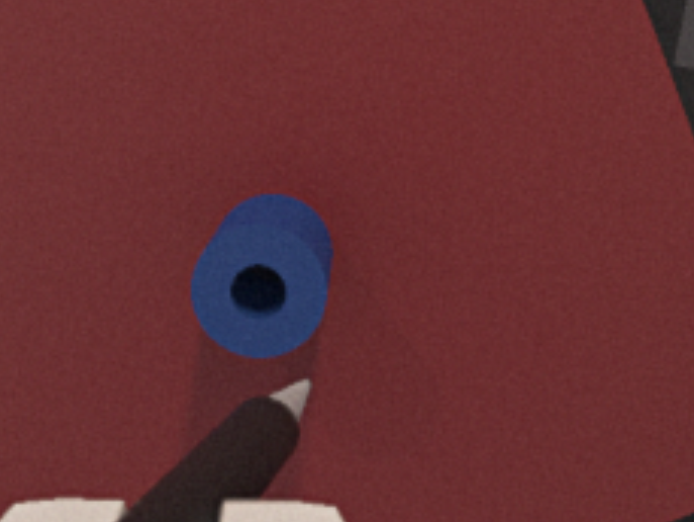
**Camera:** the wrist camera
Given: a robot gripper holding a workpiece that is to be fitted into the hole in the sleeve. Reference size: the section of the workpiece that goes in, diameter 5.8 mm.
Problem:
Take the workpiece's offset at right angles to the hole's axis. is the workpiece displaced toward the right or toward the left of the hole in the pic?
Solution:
toward the right

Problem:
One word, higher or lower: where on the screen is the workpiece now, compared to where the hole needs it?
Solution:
lower

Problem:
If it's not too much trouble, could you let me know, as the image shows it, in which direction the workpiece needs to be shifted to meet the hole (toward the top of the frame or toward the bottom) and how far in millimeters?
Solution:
Toward the top of the frame, 4 mm

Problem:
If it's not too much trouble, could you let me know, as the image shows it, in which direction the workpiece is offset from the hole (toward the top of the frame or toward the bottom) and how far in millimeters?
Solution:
Toward the bottom of the frame, 4 mm

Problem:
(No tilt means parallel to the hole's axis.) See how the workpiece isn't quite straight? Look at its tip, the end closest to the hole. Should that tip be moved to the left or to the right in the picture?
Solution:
Left

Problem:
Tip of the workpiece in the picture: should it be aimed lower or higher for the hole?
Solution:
higher

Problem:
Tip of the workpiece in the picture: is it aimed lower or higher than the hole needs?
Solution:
lower
